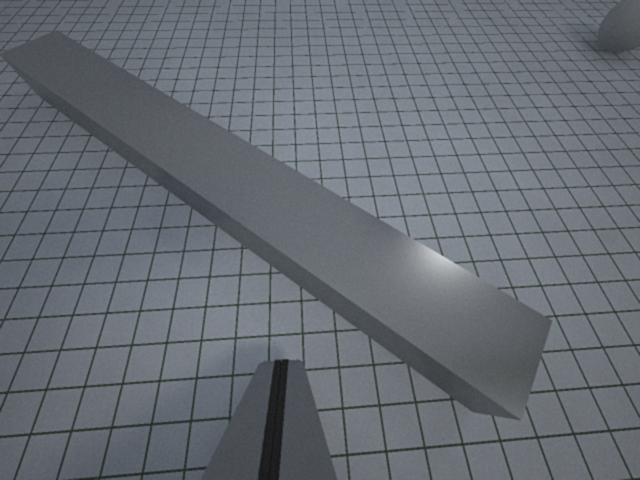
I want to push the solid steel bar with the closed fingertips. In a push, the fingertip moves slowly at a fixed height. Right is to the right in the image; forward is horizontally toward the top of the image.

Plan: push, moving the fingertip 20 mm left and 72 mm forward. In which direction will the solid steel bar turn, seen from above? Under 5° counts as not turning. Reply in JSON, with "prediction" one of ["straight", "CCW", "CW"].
{"prediction": "CCW"}
